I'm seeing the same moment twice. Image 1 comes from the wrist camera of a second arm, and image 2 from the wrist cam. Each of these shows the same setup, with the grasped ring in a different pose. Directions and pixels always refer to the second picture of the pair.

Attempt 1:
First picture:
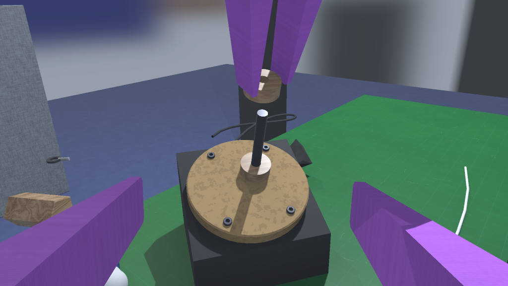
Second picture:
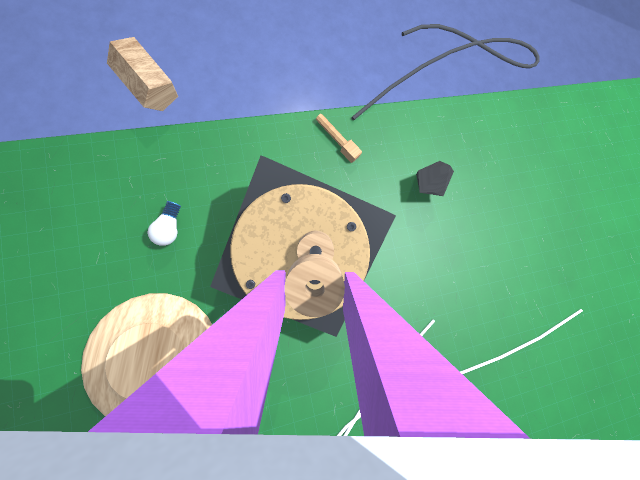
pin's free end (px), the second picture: [315, 277]
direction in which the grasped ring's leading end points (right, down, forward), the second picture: [-0.01, -0.21, 0.98]
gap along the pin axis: 15.1 mm

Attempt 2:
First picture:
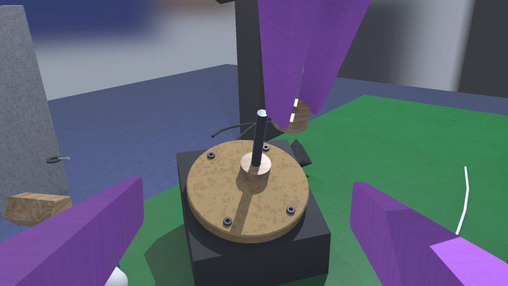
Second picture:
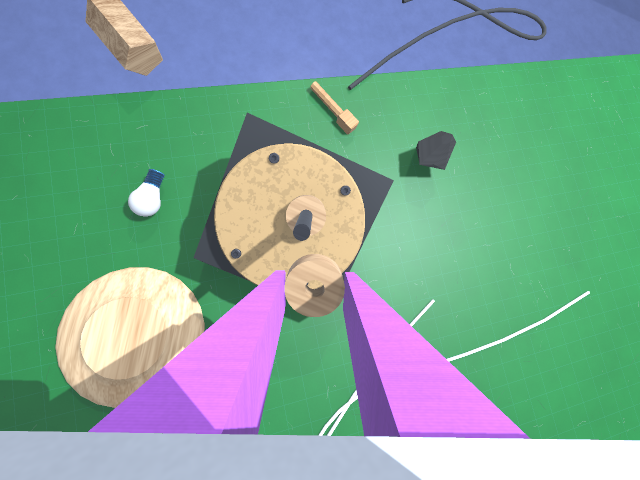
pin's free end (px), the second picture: [301, 232]
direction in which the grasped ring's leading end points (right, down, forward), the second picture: [-0.01, -0.21, 0.98]
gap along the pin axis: 4.3 mm

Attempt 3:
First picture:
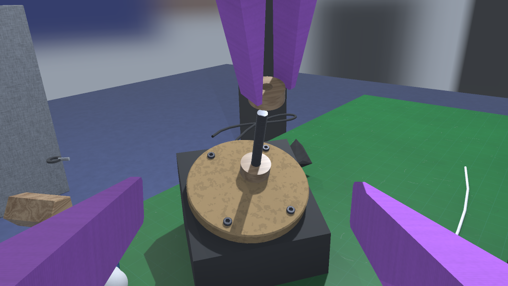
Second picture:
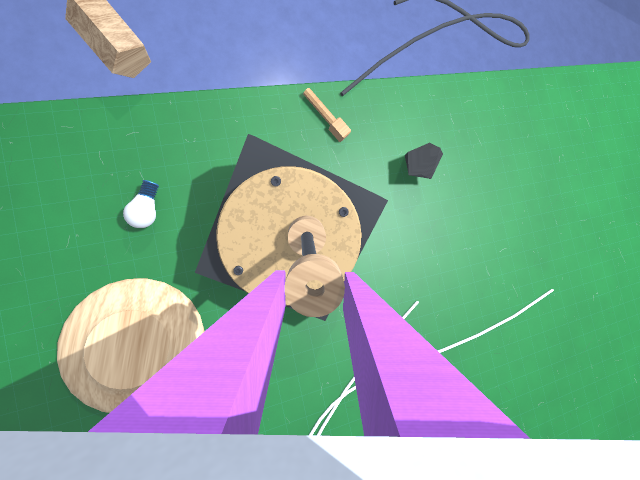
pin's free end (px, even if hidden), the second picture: [311, 268]
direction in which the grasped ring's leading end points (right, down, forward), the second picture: [-0.01, -0.21, 0.98]
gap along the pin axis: 11.7 mm

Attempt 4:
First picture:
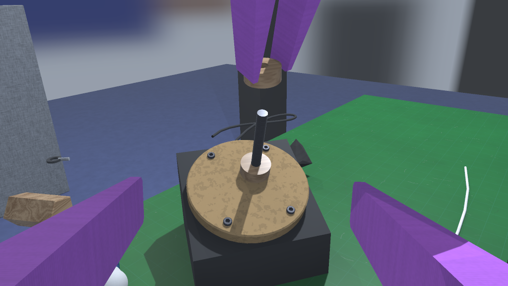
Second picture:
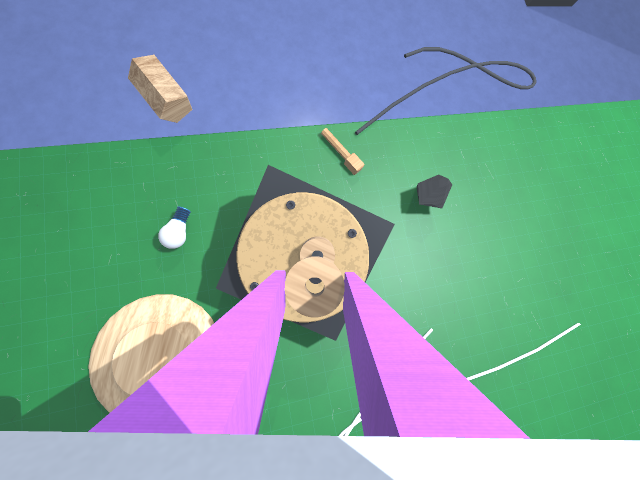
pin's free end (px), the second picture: [315, 277]
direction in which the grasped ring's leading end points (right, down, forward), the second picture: [0.01, 0.03, 1.00]
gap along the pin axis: 24.3 mm
